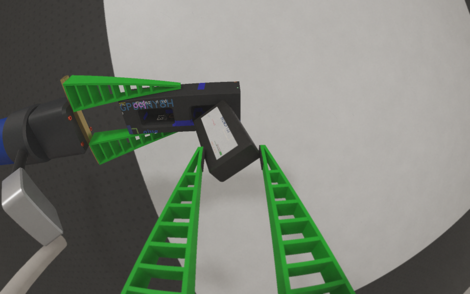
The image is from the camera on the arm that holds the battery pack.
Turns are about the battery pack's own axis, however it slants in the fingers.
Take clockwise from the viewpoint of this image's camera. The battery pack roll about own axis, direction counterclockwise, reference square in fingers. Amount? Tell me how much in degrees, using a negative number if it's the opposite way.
29.7

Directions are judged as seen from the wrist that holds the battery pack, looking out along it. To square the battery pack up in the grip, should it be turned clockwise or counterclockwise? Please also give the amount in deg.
29.7° clockwise
